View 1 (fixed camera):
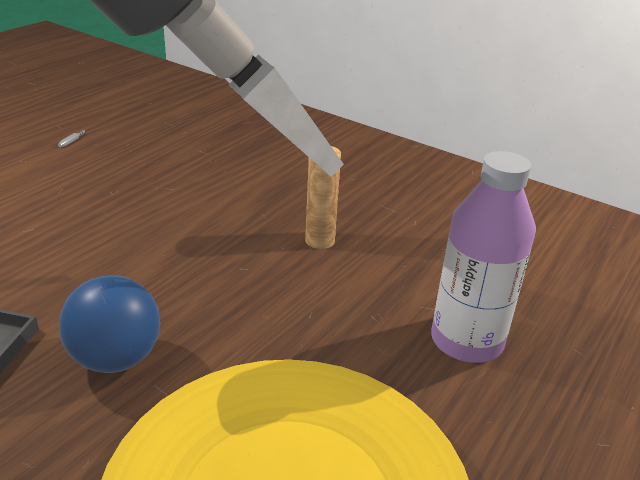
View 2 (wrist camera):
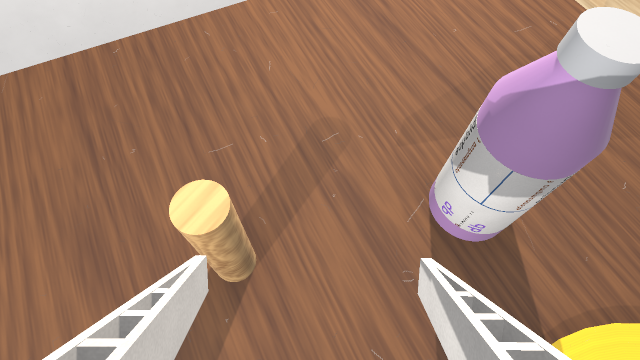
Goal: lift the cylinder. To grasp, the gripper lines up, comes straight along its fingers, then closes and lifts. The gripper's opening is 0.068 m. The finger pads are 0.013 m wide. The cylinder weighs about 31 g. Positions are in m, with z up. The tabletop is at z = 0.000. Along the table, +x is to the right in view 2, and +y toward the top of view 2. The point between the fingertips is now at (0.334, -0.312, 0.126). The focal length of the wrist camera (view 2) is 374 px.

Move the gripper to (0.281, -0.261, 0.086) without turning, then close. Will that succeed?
Yes

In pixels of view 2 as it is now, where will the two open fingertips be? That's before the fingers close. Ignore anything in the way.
(132, 186) and (275, 188)

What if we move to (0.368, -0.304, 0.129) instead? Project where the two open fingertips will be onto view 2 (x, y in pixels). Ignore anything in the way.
(314, 245) and (522, 248)

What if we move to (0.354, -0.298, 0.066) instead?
(285, 274) and (426, 276)
